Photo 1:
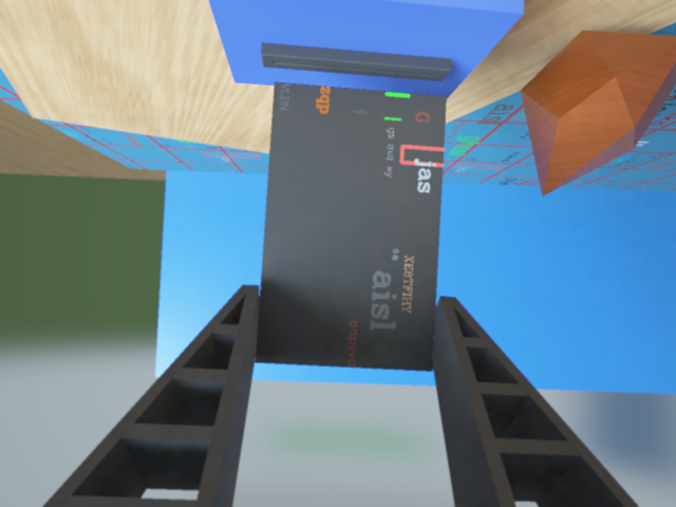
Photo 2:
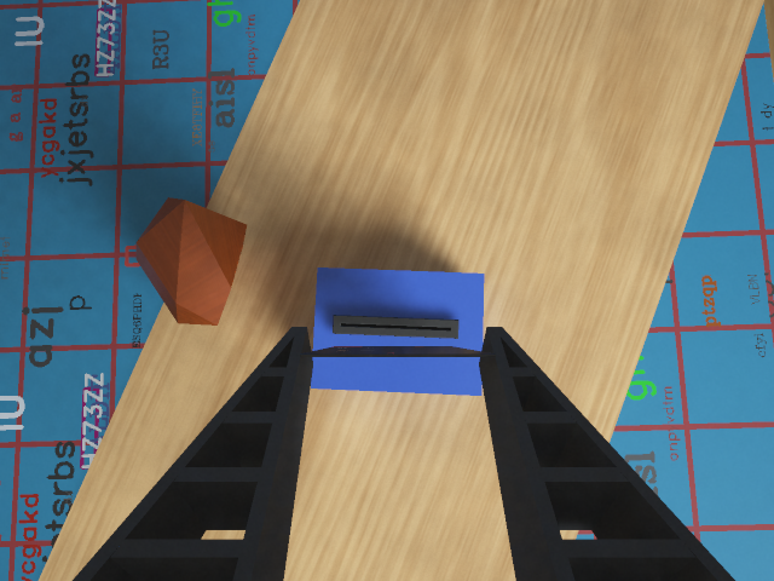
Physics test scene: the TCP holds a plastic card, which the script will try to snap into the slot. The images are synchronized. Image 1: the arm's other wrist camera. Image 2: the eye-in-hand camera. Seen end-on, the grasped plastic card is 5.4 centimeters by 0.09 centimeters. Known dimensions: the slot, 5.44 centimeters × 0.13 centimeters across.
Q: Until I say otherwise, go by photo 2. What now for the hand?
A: Turn the plastic card 2° clockwise, as seen from its rear end. Move the plastic card 1.0 mm right and 9.7 mm up in the image. Then guide it straight in.

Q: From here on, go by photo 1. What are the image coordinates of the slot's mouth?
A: (356,69)

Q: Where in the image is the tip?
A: (361,89)

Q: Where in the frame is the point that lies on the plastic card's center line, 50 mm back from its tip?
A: (351,249)

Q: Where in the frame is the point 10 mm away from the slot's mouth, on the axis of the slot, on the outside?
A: (355,98)

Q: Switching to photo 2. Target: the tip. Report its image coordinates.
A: (393,347)

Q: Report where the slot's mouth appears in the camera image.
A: (395,326)

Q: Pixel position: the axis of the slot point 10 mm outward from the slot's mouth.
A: (395,326)

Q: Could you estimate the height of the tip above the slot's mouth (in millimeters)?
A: 10.8 mm

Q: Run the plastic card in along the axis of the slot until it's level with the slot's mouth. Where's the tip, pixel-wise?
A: (393,346)

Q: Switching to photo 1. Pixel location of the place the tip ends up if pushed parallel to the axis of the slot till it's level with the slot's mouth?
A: (362,55)
